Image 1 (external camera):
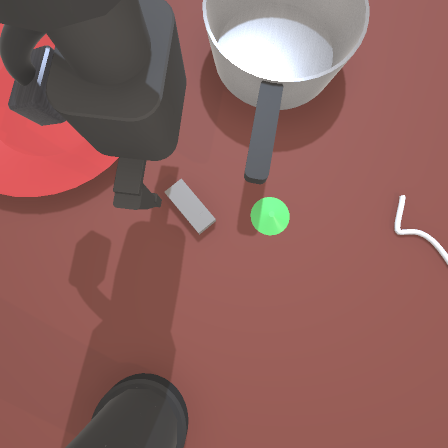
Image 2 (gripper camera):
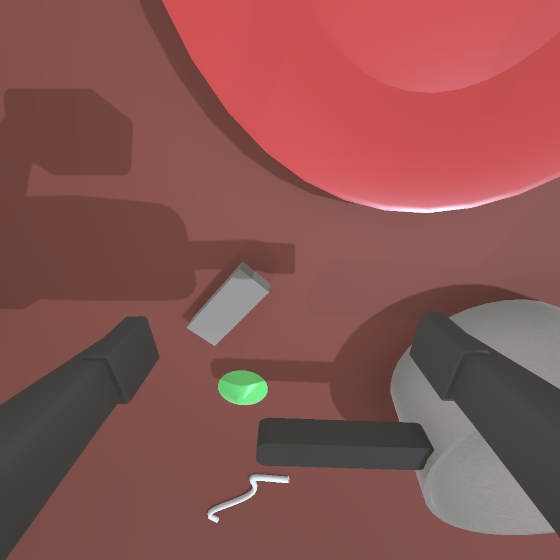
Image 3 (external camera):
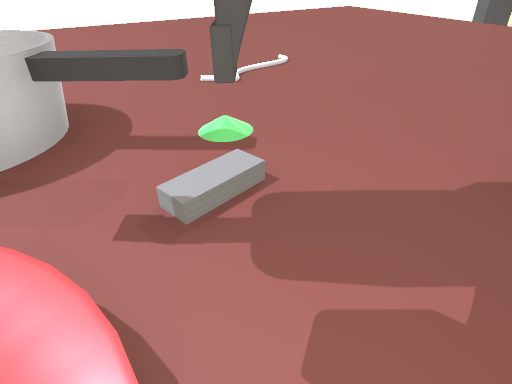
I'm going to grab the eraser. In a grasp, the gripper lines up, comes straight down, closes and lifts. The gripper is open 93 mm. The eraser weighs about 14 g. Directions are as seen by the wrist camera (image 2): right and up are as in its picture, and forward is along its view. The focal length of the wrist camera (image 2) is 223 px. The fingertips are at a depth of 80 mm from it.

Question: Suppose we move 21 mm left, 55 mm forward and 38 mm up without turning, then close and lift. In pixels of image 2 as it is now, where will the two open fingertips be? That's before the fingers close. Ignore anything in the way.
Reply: (170, 252) and (323, 249)

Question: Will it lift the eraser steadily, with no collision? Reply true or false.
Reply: false

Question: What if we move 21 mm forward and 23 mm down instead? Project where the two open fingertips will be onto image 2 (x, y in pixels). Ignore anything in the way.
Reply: (180, 376) and (386, 374)

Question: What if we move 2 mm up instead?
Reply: (154, 333) and (414, 330)
